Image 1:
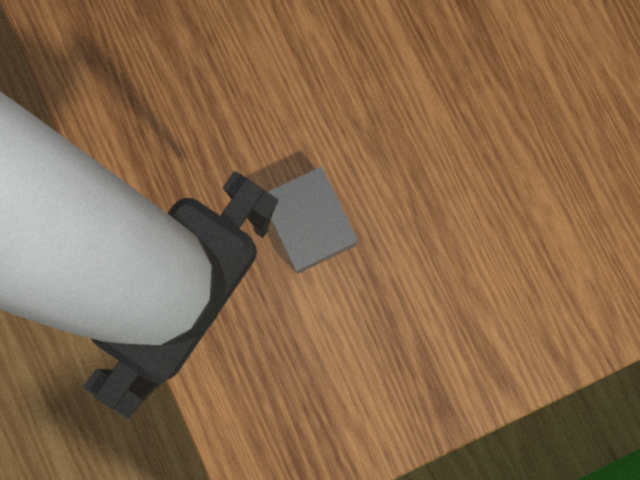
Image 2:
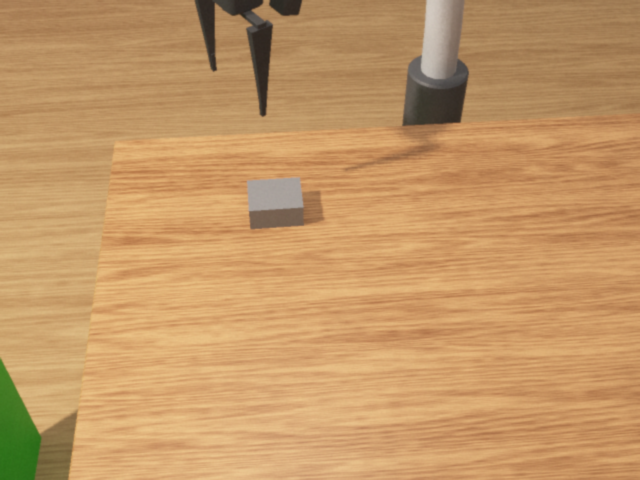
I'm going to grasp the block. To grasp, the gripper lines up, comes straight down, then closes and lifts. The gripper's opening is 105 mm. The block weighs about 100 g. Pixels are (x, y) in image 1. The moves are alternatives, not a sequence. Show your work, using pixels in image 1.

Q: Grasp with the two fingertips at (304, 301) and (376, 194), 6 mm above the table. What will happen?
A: Way in: clear.
The fingers overlap it by 26 mm from their tips.
They meet a corner or a slope.
That's too steep for friction to hold.
Answer: It slips out as the fingers close.

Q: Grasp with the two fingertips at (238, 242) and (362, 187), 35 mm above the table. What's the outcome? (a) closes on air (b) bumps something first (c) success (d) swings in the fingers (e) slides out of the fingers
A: Way in: clear.
Between the pads: nothing. They close 3 mm short of it.
Answer: a
